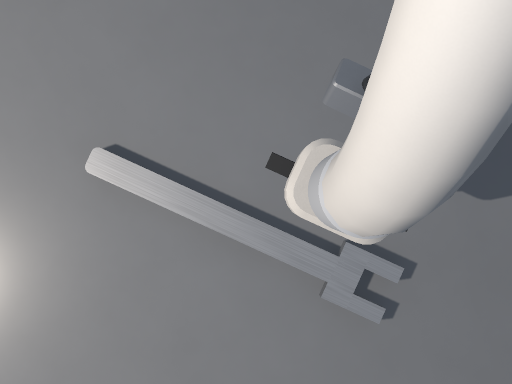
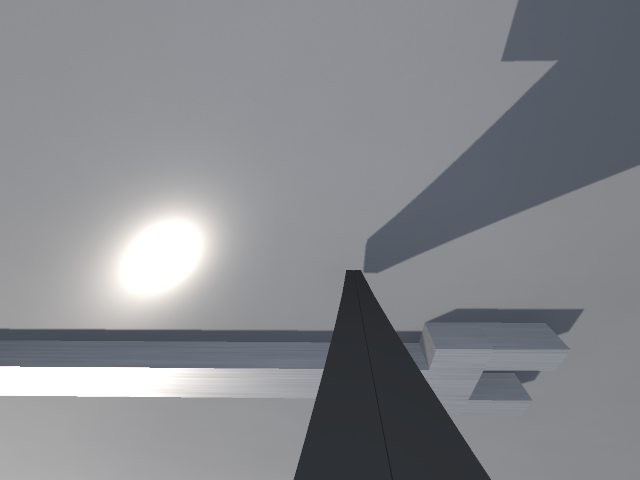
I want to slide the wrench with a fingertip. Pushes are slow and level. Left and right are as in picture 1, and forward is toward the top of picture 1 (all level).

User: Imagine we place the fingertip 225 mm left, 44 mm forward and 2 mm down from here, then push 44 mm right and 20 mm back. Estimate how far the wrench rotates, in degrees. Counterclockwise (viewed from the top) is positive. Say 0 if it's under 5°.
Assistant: 0
